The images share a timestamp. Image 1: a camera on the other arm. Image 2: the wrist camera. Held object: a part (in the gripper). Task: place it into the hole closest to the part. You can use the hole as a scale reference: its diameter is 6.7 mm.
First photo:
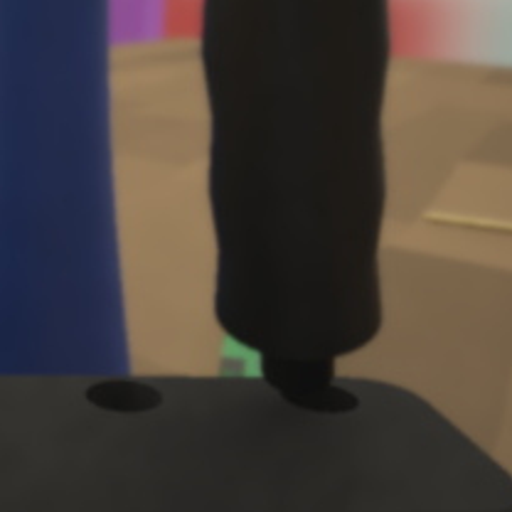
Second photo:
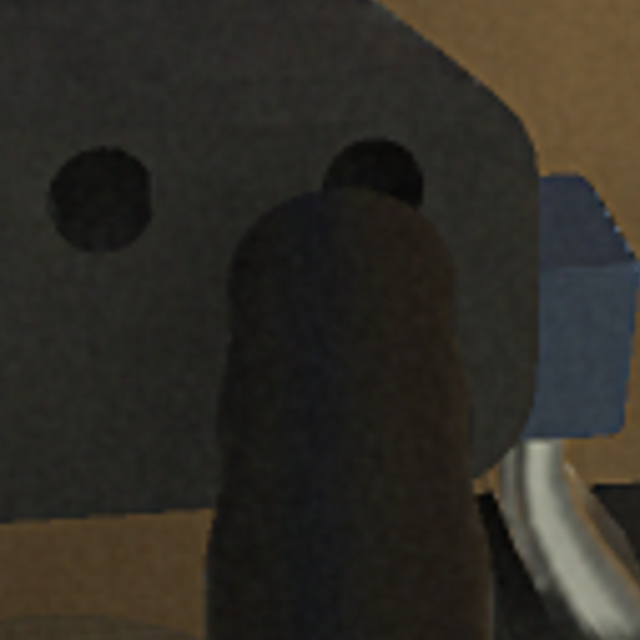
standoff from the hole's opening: 2.8 mm
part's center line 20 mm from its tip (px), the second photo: [345, 439]
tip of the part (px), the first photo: [297, 371]
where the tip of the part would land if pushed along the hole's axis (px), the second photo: [333, 213]
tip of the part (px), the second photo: [340, 226]
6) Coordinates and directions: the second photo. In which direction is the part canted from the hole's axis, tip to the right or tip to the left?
right
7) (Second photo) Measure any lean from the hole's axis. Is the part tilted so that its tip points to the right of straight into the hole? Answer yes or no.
yes
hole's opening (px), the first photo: [318, 396]
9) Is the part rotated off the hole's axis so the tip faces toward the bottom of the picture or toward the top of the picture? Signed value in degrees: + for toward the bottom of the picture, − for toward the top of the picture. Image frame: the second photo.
-17
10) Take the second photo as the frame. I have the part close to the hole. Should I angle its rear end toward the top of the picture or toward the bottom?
Top
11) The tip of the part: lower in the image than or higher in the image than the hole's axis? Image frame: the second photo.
lower
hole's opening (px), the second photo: [373, 190]
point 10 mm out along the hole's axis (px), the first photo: [324, 285]
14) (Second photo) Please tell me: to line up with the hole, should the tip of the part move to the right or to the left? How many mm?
right, 2.6 mm
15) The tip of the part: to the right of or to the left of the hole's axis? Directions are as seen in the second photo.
left
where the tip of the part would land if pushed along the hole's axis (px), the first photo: [295, 403]
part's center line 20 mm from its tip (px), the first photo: [294, 163]
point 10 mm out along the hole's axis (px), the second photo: [406, 234]
